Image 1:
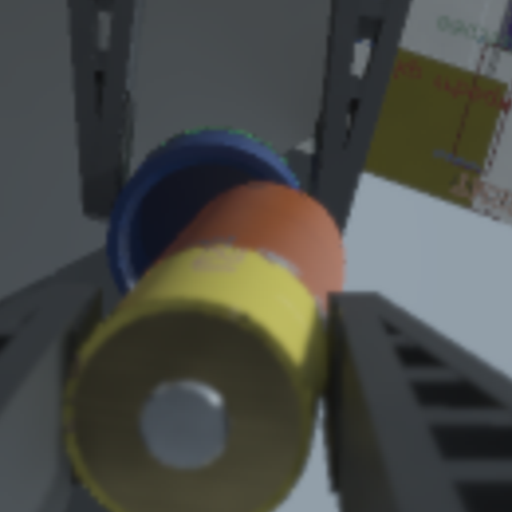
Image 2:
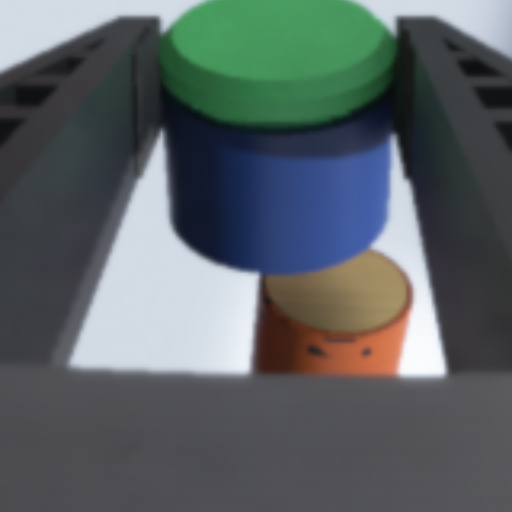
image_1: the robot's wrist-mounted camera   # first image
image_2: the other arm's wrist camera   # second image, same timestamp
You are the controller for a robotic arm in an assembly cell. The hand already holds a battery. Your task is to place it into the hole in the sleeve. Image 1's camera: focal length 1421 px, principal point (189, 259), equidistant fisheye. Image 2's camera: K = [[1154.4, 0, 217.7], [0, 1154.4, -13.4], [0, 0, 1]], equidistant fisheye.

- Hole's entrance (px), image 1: (208, 245)
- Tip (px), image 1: (264, 263)
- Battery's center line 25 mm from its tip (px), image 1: (244, 304)
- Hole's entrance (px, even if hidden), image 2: (278, 207)
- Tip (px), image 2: (336, 284)
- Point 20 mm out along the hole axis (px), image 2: (279, 325)
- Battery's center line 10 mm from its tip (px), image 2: (328, 340)
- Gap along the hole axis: 12 mm
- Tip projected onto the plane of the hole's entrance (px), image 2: (338, 210)
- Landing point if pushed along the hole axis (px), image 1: (264, 246)

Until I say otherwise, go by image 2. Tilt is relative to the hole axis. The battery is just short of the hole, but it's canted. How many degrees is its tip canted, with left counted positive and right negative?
-5°

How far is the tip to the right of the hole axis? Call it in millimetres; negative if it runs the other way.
8

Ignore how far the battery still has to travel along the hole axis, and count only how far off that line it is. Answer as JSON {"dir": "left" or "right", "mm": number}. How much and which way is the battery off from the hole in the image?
{"dir": "right", "mm": 8}

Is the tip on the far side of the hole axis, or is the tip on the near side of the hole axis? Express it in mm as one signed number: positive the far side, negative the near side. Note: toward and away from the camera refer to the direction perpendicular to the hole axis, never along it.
-1

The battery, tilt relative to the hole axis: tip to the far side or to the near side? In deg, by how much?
0 degrees

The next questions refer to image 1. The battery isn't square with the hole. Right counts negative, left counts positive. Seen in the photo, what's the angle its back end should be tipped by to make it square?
-5°

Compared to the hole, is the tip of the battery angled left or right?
Right.
